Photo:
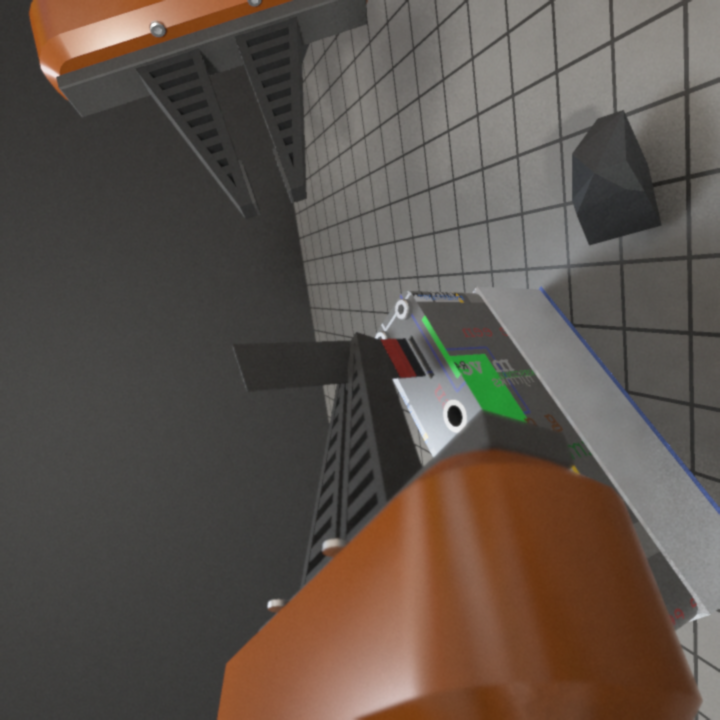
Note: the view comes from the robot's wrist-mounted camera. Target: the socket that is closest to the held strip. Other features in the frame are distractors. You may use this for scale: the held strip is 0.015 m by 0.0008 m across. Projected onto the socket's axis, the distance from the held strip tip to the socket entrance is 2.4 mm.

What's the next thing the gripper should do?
It's lined up and straight, so slide it straight in.
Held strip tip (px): (415, 356)
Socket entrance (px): (420, 356)
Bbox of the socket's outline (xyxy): [408, 335, 433, 378]
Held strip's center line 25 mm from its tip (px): (348, 360)
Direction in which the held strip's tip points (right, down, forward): [0.83, -0.05, 0.55]
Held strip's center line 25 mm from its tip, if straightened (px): (348, 360)
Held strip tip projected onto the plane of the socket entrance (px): (420, 356)
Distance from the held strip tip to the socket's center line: 0 mm
